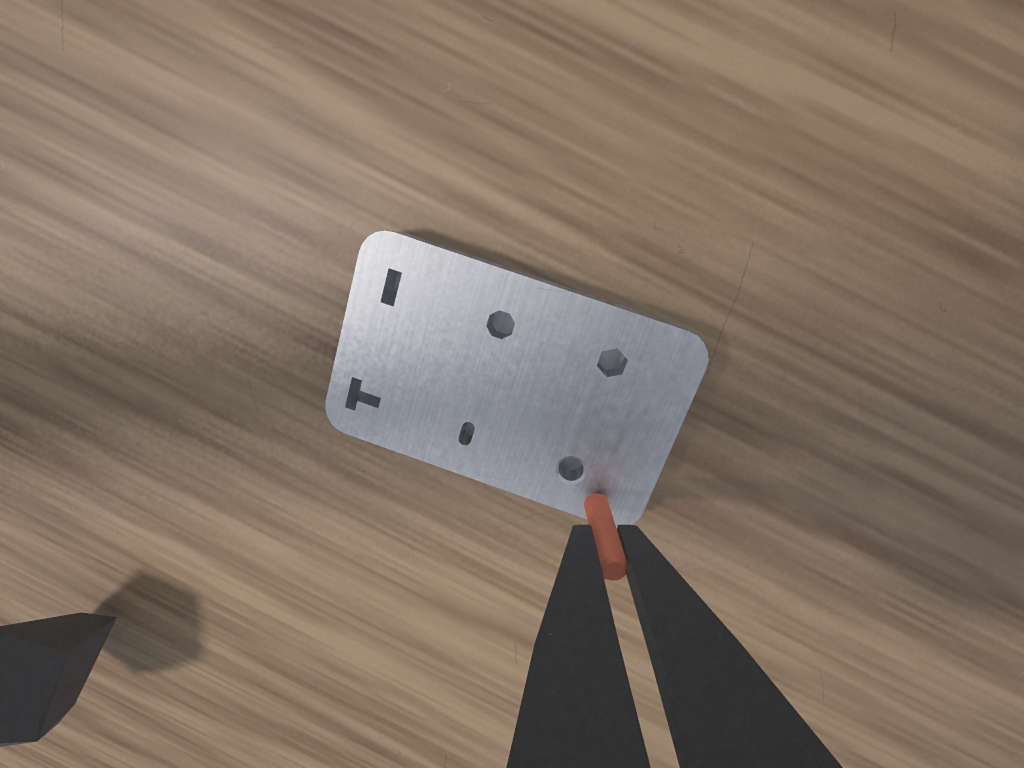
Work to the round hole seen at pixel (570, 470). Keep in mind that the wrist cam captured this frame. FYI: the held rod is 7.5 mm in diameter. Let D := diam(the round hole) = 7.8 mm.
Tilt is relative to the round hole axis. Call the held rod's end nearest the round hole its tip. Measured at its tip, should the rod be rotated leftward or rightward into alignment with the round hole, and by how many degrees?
Rightward, 7°

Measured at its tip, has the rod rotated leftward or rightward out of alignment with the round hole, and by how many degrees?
Leftward, 7°

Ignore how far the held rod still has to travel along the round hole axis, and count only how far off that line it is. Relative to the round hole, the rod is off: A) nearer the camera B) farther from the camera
B

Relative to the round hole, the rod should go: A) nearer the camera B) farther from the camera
A

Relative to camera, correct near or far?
Near

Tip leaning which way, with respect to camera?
Toward the camera.

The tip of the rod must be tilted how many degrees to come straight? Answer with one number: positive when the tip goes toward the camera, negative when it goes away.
-6°

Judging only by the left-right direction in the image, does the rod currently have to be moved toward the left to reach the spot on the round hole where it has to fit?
Yes

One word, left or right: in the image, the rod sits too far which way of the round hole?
right

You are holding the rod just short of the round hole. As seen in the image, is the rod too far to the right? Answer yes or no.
Yes
